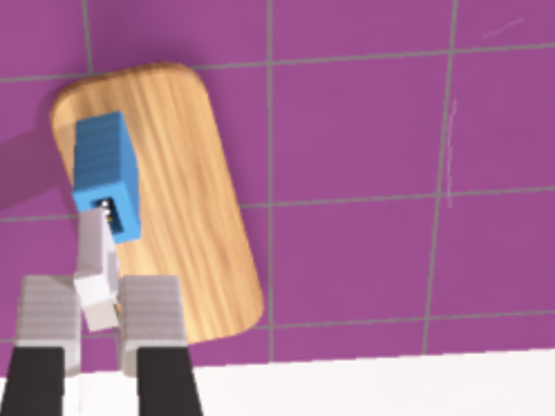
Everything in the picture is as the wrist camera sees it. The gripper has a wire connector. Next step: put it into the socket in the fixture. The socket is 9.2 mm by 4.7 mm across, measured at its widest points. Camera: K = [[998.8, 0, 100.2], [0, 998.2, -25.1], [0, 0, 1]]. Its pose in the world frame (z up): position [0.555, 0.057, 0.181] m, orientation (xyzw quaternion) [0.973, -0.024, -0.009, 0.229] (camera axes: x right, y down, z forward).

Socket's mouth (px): [107, 216]
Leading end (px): [97, 228]
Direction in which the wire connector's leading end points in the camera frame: [0.00, -0.35, 0.94]
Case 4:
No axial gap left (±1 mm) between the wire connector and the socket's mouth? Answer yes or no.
No
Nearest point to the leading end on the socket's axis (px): [106, 256]
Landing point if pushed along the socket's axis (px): [97, 189]
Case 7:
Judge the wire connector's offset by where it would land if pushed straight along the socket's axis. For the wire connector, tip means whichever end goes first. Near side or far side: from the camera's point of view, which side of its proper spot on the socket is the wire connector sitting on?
Near side
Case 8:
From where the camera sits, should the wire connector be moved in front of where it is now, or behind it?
behind
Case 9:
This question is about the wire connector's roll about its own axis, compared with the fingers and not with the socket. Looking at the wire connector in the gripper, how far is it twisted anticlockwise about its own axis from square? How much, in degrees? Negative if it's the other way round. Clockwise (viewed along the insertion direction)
+15
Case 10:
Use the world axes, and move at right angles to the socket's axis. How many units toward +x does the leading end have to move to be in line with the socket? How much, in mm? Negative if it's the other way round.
+1
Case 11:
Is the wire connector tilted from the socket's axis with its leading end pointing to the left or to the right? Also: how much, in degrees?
0°
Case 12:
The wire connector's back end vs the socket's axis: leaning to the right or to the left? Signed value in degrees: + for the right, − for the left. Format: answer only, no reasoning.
0
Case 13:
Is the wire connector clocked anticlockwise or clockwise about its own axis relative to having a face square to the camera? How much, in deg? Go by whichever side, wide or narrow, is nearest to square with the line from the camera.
Anticlockwise, 15°
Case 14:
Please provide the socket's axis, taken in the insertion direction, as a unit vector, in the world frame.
[0.00, 0.00, -1.00]
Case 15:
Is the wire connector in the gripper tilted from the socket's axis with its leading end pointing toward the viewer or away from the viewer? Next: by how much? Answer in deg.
Away, 6°
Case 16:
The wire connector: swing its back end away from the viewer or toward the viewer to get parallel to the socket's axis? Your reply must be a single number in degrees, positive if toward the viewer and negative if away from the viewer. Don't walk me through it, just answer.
-6
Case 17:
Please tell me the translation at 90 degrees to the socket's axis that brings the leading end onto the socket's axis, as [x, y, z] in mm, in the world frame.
[1.5, -6.7, 0.0]
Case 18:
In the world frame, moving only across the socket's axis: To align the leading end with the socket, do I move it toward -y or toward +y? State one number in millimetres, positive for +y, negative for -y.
-7
